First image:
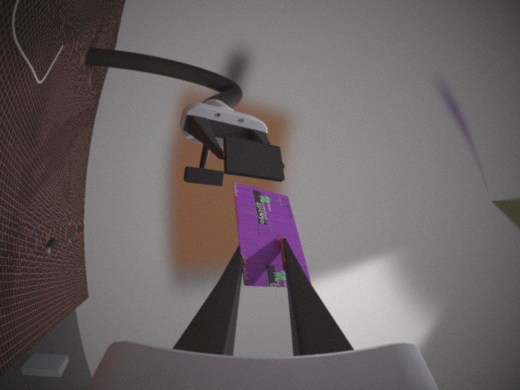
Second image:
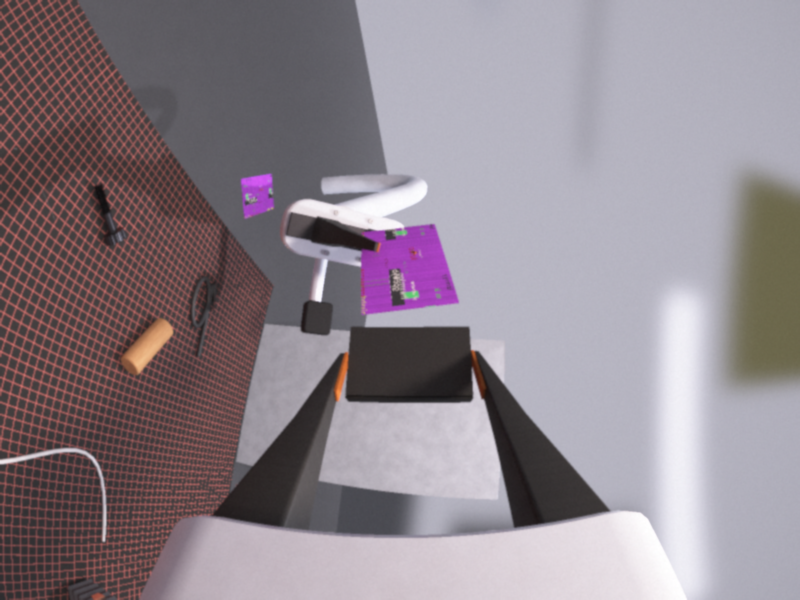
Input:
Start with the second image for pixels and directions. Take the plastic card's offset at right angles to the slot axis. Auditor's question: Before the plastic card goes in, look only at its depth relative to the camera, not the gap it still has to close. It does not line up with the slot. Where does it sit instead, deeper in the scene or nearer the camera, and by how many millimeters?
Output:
Deeper in the scene, 7.9 mm

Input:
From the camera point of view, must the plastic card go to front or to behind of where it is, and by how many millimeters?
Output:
To front, 7.9 mm

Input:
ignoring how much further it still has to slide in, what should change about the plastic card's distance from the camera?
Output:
make it closer

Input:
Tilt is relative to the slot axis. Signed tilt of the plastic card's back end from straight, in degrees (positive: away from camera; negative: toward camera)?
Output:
+20°

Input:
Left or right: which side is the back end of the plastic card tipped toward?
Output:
Left
